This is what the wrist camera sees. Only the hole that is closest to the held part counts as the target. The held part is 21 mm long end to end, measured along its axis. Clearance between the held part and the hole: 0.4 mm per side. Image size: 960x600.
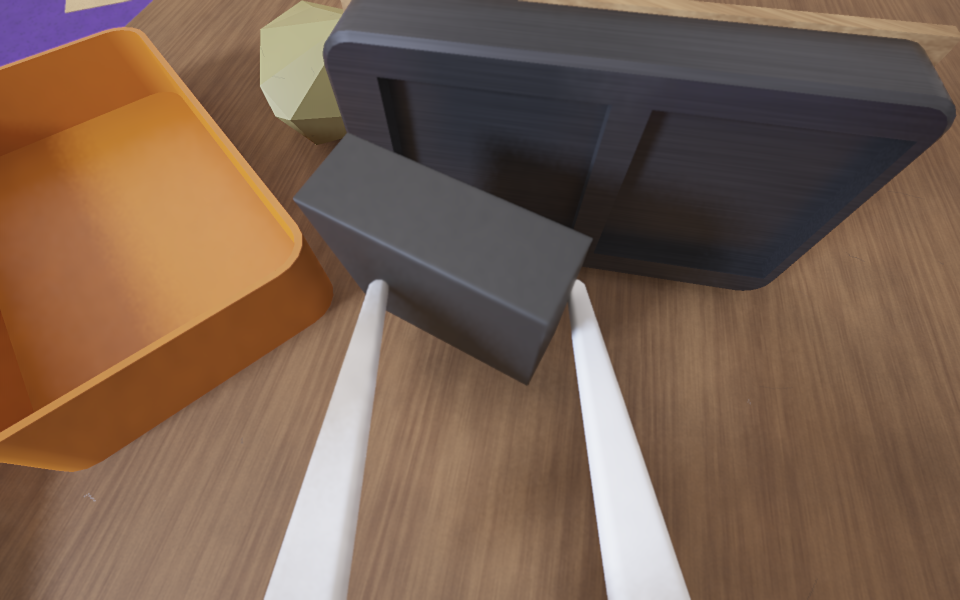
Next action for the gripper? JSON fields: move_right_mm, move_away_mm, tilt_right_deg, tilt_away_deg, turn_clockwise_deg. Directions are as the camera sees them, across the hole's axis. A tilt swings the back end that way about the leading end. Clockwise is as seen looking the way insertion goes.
{"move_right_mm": 0.3, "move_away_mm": 2.5, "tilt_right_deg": 17, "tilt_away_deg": -10, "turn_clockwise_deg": 0}
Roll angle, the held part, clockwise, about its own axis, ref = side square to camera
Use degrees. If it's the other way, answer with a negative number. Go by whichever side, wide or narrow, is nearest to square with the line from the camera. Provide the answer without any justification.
-18
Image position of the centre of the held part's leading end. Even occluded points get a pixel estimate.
(470, 249)
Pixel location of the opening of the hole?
(489, 178)
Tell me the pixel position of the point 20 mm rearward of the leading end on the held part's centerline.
(433, 308)
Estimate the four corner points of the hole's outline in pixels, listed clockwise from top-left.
(376, 76), (612, 105), (567, 249), (410, 225)
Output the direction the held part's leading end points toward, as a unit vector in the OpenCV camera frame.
[0.48, -0.82, 0.31]
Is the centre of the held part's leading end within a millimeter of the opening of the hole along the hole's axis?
No
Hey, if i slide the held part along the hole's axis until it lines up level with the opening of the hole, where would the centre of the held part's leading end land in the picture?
(489, 172)
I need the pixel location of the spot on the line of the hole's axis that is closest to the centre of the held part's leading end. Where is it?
(470, 254)
